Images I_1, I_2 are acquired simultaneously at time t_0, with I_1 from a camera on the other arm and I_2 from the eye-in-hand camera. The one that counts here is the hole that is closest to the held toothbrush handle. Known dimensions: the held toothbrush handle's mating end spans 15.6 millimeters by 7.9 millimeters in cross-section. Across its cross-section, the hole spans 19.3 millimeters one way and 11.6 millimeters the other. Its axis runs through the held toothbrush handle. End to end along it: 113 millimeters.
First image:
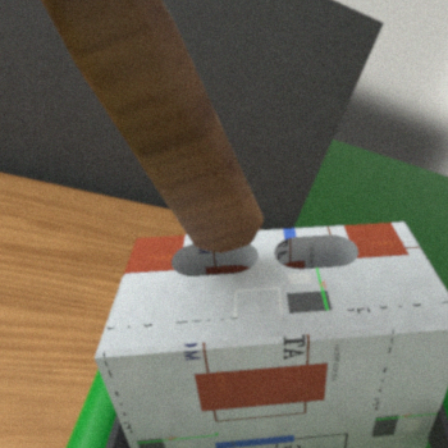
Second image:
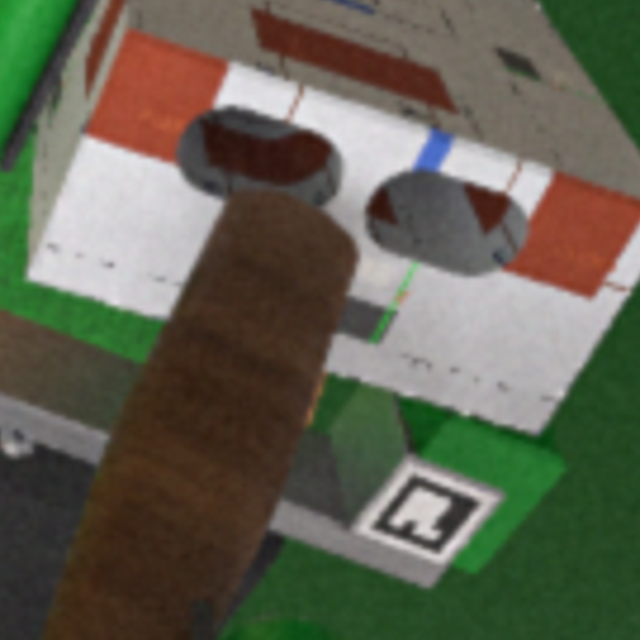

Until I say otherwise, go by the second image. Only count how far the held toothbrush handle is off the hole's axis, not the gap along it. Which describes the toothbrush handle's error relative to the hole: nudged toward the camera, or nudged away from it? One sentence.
It's nudged away from the camera.
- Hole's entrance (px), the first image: (215, 257)
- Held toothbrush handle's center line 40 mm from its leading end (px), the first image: (137, 65)
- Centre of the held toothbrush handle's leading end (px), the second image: (297, 218)
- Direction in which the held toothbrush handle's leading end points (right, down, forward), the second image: [0.34, -0.47, 0.81]

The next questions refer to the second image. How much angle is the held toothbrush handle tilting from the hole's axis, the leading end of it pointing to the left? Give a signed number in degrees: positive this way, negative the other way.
-18.3

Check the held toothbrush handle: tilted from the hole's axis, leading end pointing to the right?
Yes
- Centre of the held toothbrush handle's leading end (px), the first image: (234, 241)
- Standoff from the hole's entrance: 5.9 mm
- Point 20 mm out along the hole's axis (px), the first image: (205, 179)
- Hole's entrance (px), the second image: (260, 163)
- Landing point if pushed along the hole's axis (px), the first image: (236, 262)
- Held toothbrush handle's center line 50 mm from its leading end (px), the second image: (172, 519)
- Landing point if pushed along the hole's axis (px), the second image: (290, 192)

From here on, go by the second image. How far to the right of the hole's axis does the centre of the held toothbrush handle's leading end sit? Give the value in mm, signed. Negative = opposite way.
2.6

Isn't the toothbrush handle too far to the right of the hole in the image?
Yes

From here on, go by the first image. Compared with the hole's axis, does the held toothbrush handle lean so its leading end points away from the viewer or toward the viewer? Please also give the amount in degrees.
Away, 5.7 degrees

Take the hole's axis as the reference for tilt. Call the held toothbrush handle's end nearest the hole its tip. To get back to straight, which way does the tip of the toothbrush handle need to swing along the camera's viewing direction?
Toward the camera
